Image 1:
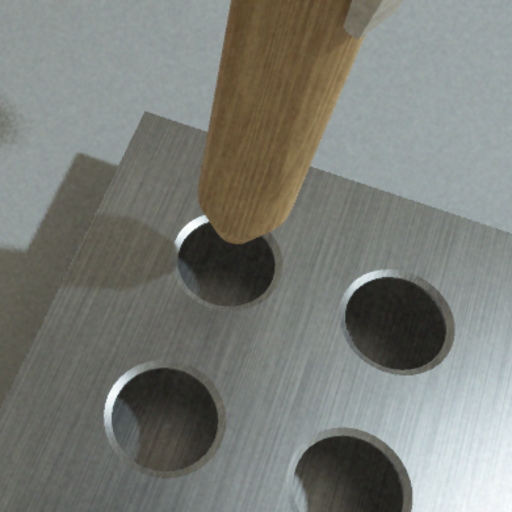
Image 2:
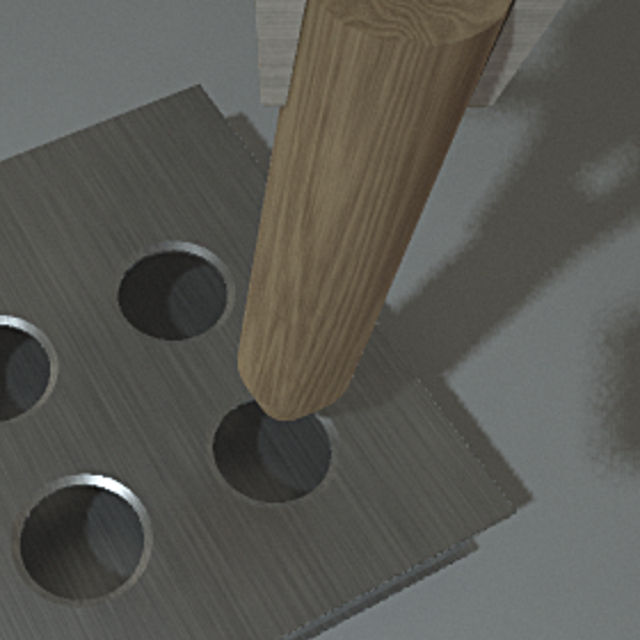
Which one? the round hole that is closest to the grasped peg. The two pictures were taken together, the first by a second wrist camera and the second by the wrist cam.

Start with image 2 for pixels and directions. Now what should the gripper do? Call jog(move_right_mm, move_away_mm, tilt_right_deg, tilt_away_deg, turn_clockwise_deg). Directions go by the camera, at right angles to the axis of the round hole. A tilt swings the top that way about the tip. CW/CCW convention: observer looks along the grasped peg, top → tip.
jog(0.4, -0.9, 0, 0, 0)
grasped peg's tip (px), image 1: (236, 225)
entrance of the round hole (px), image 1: (227, 260)
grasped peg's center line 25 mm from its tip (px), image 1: (253, 167)
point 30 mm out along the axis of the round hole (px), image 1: (244, 204)
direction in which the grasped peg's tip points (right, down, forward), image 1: [-0.01, 0.35, 0.94]
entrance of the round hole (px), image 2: (272, 446)
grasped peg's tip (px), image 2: (284, 398)
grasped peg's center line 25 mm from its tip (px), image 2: (304, 330)
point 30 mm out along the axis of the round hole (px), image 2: (291, 379)
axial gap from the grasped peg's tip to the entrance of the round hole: 21 mm
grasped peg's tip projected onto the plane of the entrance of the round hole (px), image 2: (272, 442)
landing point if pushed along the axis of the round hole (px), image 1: (224, 262)

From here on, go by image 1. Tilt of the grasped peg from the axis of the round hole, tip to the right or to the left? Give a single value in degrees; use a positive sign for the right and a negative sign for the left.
0
